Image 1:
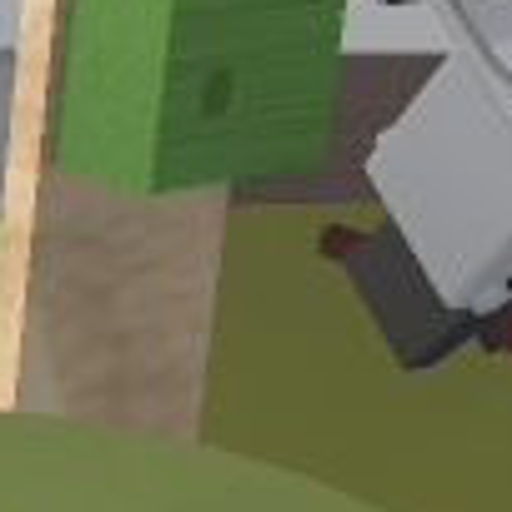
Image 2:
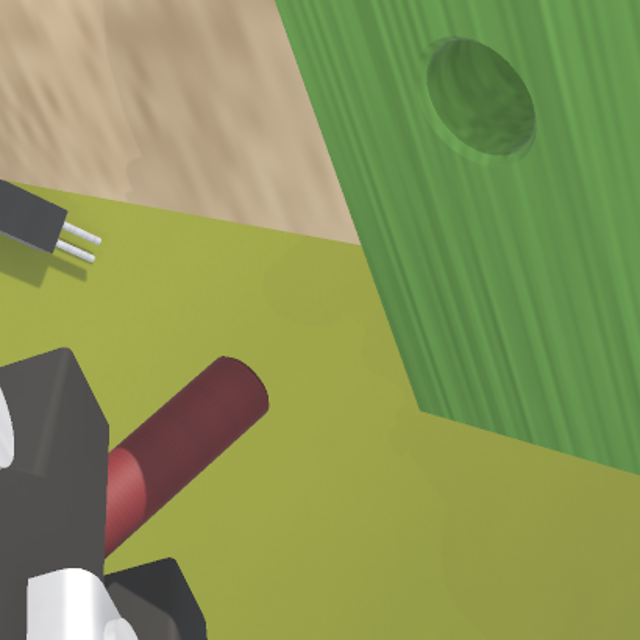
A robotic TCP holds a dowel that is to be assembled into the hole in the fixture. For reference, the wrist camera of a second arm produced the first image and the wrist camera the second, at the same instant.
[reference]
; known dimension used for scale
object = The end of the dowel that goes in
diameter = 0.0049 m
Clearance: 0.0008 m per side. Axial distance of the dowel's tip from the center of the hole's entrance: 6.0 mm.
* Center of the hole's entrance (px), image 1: [220, 94]
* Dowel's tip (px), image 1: [327, 239]
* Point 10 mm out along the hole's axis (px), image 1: [281, 112]
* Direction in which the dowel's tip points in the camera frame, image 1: [-0.67, -0.30, 0.68]
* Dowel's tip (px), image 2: [245, 382]
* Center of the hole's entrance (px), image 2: [474, 103]
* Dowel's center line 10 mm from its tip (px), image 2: [139, 476]
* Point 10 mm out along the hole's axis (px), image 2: [342, 217]
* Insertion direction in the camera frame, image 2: [0.70, -0.62, 0.35]
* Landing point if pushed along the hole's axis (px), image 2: [305, 329]
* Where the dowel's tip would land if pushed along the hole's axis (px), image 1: [292, 227]

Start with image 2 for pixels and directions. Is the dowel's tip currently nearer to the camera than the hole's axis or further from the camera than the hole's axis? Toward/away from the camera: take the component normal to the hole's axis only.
Further

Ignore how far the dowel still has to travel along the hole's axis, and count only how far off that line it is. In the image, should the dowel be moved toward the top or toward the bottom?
Top

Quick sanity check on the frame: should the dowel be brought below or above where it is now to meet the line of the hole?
Above

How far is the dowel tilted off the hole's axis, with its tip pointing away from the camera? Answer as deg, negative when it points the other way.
-1
